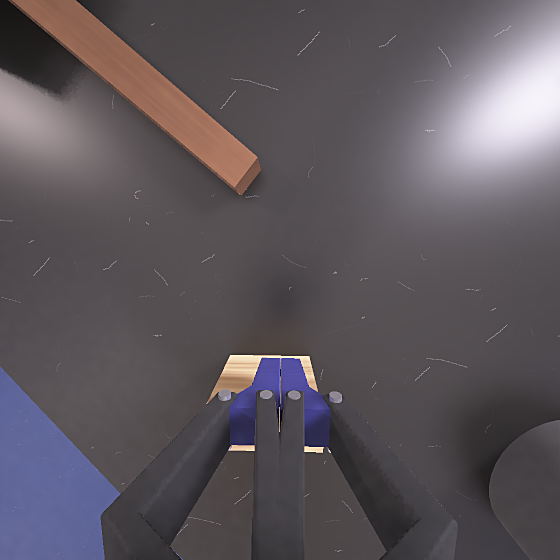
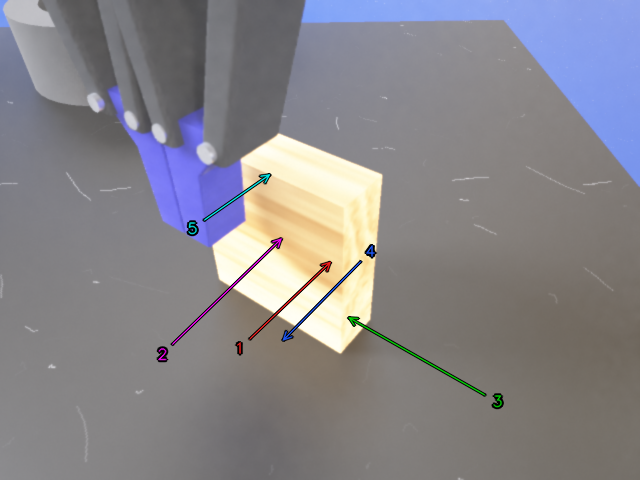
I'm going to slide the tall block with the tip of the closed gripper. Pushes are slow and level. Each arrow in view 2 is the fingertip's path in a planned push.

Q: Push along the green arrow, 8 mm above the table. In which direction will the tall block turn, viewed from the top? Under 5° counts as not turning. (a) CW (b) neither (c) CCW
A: b
